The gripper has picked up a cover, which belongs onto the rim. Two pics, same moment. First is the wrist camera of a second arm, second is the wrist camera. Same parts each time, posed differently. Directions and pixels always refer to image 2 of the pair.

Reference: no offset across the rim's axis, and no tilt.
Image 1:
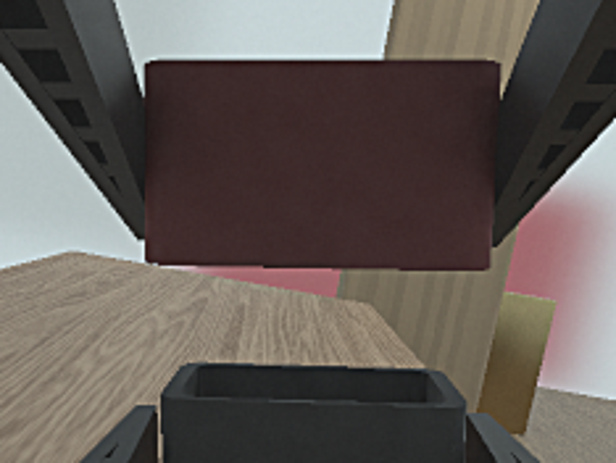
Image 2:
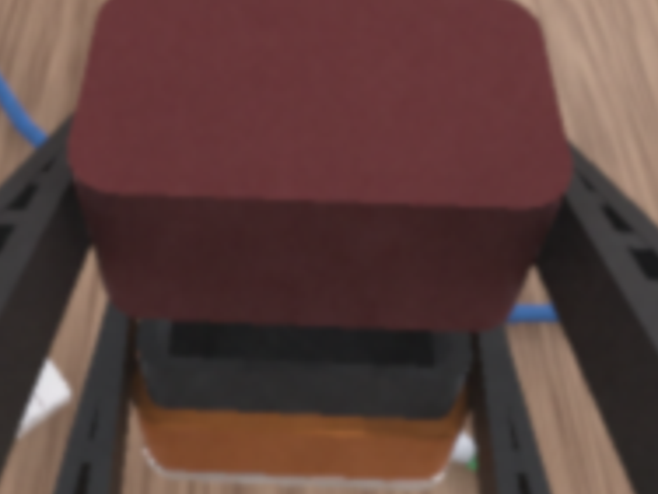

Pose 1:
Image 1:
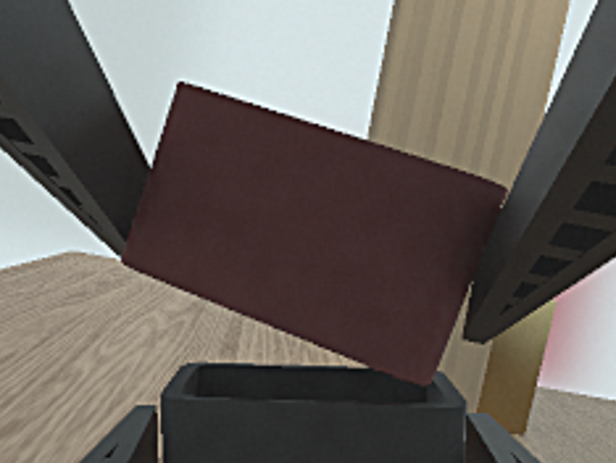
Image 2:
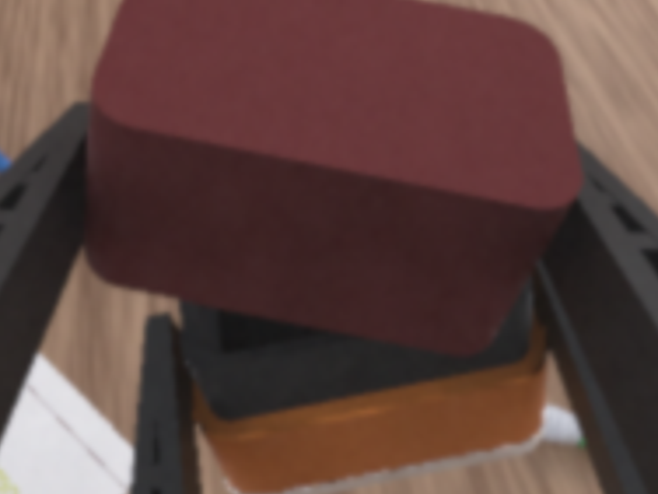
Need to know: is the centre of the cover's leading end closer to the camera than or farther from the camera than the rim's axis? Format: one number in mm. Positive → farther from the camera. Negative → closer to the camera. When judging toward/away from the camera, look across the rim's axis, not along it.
-0.9
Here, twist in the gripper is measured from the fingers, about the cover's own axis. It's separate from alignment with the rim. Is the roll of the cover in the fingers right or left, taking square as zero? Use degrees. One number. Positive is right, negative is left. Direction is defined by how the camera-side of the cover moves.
-5
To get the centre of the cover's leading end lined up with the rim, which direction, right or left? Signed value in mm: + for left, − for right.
-5.9

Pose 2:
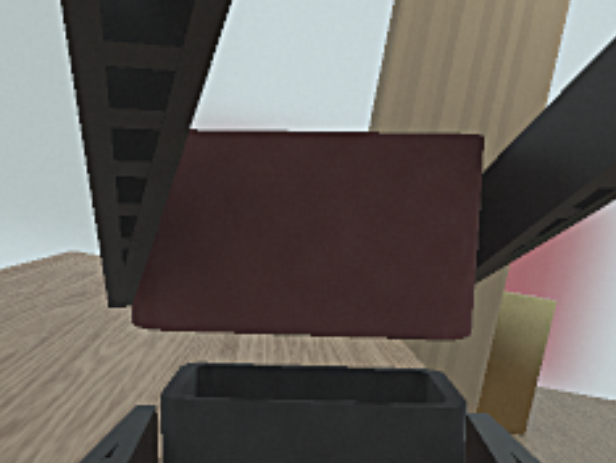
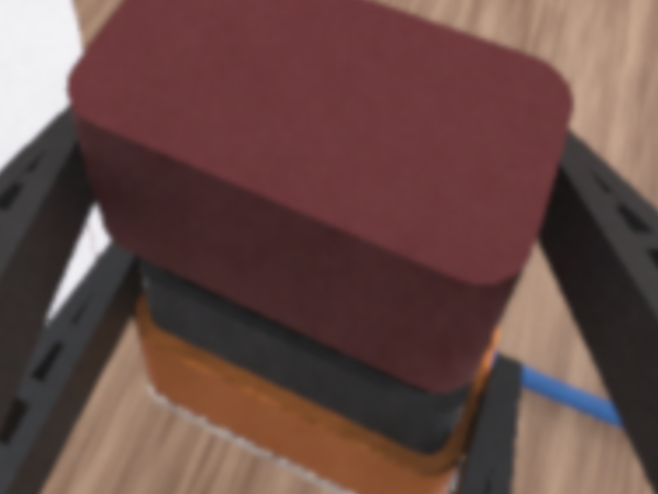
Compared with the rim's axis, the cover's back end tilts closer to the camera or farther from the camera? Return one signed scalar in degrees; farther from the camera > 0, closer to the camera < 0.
-1
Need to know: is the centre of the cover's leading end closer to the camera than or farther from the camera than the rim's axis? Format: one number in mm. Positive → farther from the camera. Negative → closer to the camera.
0.9
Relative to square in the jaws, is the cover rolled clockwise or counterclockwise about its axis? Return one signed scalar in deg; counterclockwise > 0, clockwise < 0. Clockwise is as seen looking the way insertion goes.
-23
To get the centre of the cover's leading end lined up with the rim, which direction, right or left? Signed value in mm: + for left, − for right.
-2.4

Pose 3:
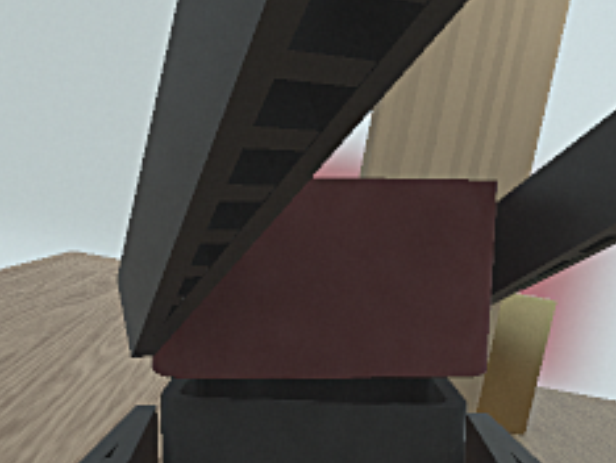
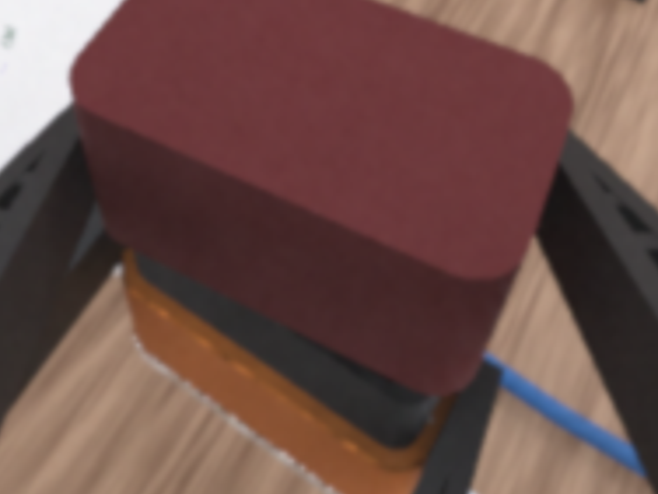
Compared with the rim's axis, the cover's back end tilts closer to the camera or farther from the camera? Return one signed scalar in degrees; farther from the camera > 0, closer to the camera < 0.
0
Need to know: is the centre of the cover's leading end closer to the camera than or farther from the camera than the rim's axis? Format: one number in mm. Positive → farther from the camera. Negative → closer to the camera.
0.1
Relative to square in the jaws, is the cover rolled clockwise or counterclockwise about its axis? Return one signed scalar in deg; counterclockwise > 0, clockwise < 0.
-25
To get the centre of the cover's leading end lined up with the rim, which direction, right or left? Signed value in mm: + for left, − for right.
0.2
